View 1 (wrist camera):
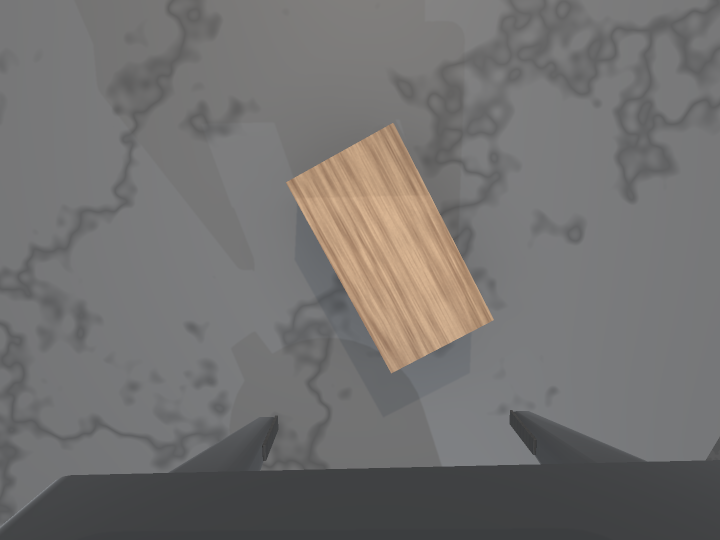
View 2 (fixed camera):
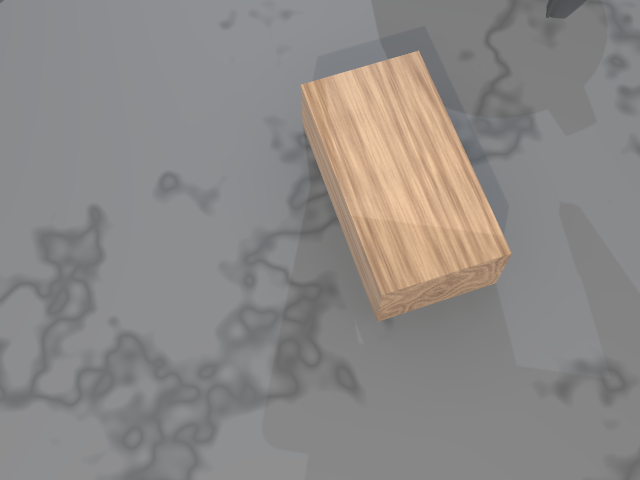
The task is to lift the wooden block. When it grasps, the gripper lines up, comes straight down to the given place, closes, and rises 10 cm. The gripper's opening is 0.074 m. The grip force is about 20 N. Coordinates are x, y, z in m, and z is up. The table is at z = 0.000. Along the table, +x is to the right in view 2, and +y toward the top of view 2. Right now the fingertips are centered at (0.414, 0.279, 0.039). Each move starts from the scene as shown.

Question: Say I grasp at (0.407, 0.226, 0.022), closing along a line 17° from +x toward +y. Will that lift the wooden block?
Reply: Yes

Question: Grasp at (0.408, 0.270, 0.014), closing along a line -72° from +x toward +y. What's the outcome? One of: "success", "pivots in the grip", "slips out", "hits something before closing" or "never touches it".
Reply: hits something before closing
